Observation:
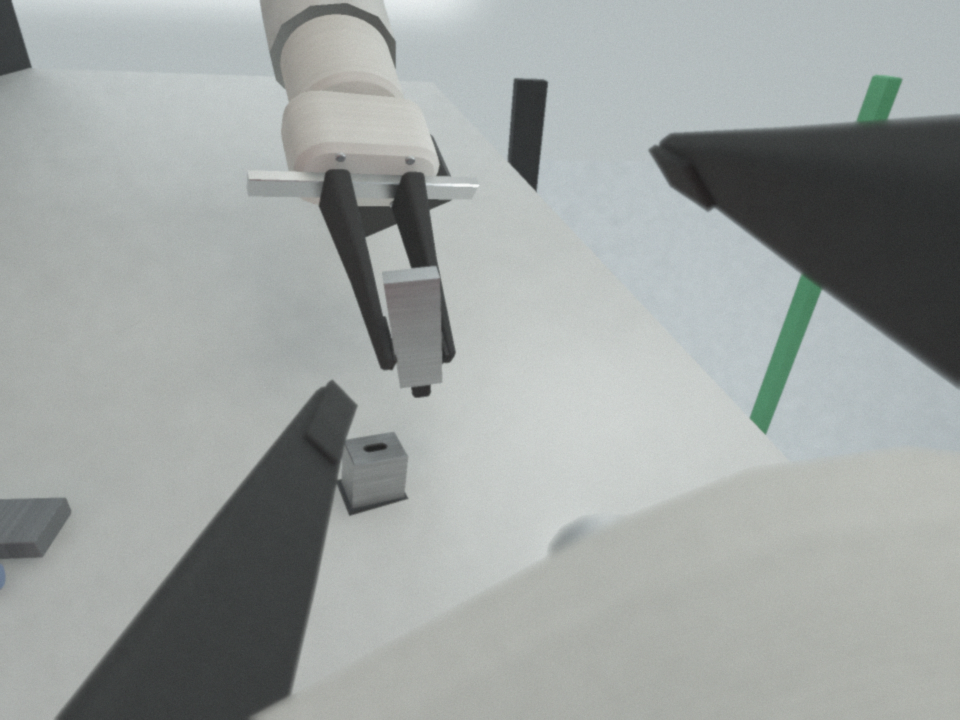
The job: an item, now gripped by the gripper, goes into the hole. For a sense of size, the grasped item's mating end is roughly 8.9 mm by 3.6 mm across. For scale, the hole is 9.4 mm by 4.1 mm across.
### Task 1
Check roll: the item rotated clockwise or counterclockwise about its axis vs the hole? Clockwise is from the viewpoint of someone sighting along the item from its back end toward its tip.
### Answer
clockwise
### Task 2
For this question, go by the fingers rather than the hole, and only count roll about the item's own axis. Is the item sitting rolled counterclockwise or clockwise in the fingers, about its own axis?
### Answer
clockwise
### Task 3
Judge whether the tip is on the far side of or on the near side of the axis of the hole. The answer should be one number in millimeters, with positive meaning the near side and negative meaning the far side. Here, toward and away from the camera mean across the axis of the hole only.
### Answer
-26
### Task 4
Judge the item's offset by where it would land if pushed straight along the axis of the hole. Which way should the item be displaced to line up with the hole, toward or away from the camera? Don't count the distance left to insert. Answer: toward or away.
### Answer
toward
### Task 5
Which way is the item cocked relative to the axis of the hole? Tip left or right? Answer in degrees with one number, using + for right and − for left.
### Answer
9
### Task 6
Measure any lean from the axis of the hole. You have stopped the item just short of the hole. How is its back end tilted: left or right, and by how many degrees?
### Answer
Left, 9°
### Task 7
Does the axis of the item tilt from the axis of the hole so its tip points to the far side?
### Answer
yes
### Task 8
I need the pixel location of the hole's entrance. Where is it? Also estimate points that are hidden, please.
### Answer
(375, 447)
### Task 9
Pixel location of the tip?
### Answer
(421, 395)
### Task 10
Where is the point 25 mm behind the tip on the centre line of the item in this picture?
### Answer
(417, 348)
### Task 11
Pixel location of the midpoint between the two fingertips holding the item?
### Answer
(419, 363)
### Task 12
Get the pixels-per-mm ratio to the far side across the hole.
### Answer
1.5
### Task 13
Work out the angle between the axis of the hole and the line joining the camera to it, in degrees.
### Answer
52
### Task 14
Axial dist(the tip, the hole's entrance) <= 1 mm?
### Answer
no
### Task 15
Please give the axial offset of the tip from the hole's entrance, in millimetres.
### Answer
11
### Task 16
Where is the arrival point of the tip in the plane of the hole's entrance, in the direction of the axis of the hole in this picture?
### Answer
(419, 415)
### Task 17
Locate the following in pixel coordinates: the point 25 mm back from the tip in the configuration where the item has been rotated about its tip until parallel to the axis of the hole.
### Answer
(426, 347)
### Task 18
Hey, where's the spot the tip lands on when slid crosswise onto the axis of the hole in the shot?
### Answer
(376, 426)
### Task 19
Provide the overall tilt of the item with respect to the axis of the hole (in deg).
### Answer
10
